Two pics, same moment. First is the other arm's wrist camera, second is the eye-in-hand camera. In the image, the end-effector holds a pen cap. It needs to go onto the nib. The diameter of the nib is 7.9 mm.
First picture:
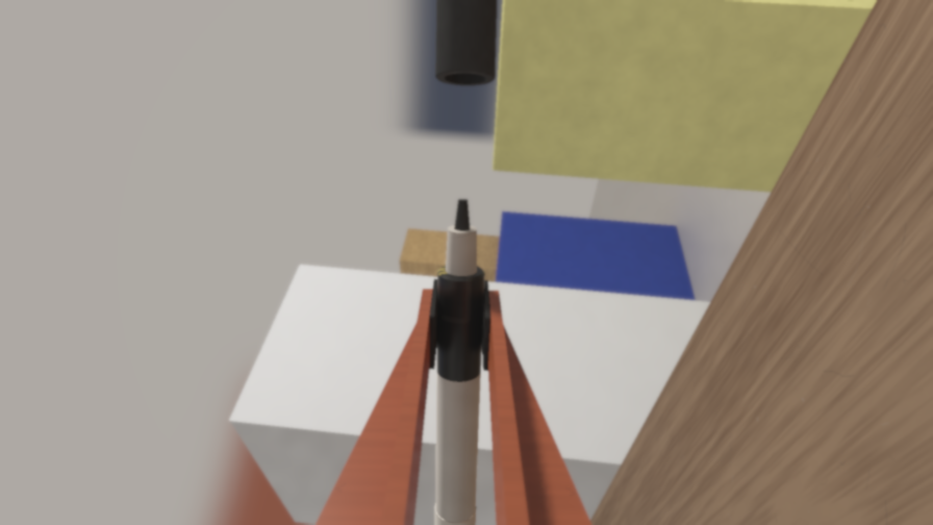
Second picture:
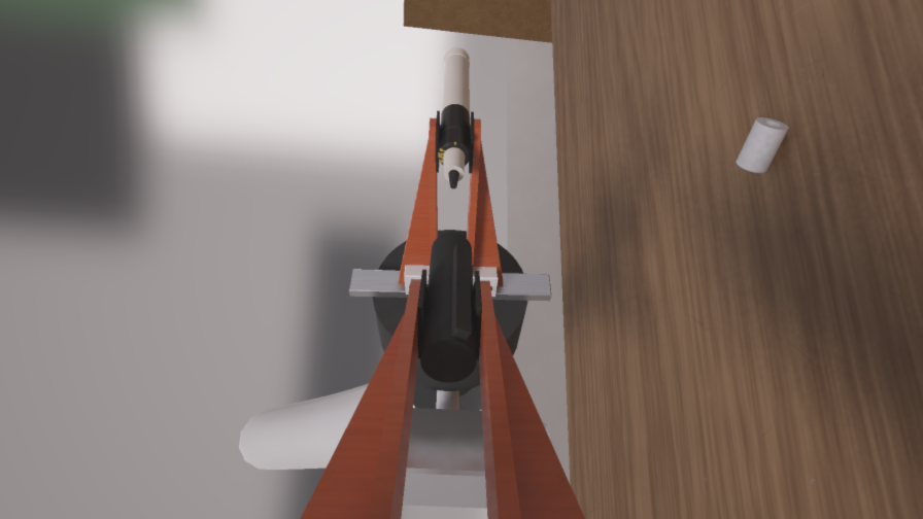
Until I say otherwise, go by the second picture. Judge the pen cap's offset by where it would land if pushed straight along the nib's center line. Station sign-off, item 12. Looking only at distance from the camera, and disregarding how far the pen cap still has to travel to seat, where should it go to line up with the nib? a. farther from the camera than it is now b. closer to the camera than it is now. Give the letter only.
b
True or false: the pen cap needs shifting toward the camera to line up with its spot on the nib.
True
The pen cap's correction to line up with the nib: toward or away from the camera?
Toward
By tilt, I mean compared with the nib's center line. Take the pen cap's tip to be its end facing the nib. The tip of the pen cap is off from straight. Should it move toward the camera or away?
toward
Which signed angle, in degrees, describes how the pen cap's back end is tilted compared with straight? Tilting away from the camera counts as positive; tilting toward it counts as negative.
-15°
